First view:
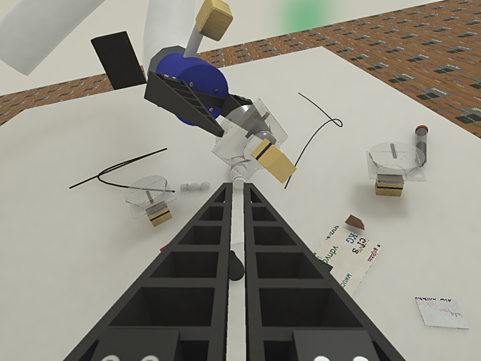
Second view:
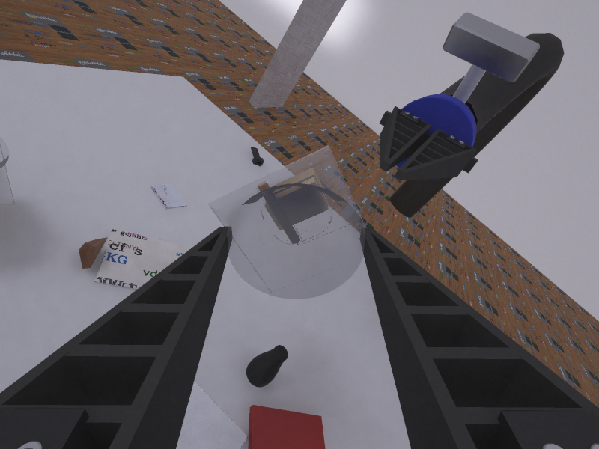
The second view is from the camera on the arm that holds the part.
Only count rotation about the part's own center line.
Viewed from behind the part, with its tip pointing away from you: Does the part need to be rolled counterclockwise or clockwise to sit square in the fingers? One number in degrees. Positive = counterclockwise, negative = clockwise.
-27
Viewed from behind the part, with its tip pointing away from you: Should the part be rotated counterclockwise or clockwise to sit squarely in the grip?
clockwise
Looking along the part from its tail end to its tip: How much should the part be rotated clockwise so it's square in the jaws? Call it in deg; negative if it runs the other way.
27
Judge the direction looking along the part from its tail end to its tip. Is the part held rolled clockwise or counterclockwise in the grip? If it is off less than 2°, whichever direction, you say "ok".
counterclockwise
